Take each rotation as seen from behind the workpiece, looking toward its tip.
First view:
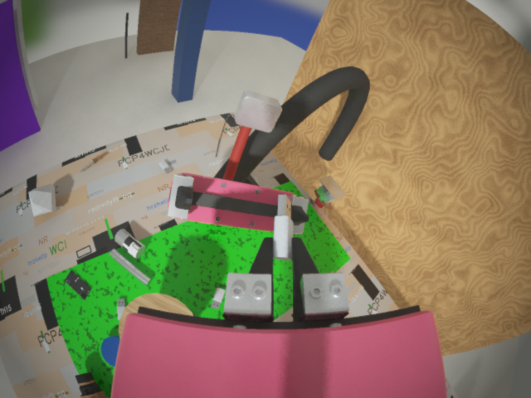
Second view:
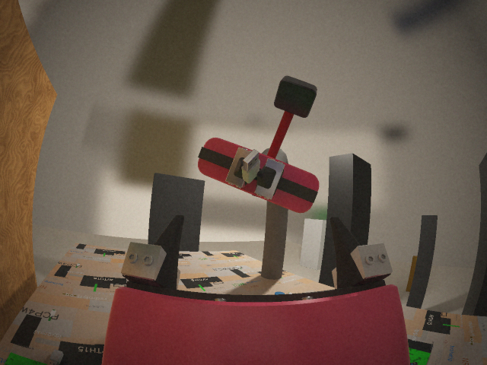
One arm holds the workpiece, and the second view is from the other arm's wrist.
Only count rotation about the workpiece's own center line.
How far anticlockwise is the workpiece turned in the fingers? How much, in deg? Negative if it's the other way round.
+18
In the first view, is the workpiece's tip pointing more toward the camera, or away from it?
Away
